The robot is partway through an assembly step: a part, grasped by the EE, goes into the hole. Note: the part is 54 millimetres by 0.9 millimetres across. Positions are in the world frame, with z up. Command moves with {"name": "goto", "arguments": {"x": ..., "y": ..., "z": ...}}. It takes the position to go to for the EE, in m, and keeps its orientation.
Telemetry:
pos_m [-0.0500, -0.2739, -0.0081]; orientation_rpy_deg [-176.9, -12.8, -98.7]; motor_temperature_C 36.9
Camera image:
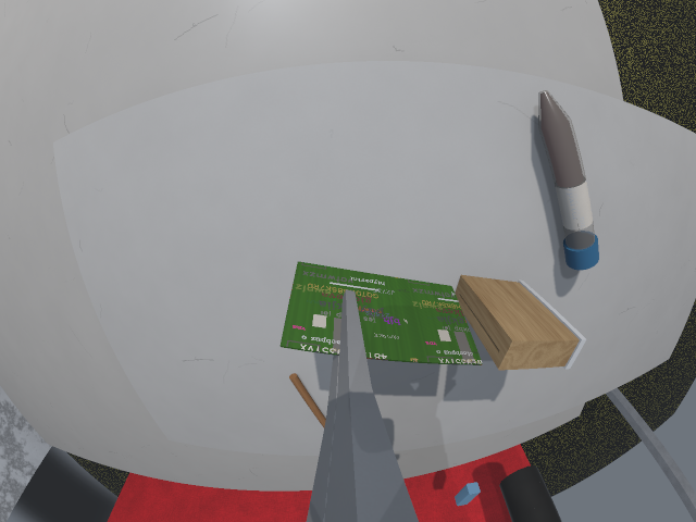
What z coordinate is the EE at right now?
-0.0081
